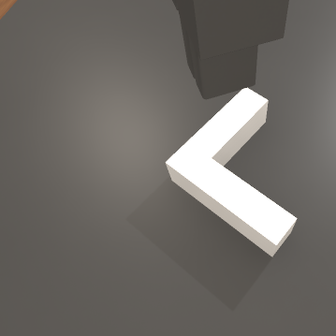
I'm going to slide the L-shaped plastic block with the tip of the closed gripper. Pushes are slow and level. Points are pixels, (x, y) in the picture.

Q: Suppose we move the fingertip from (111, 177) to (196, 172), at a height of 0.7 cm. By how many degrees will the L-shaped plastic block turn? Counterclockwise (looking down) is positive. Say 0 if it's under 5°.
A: 0
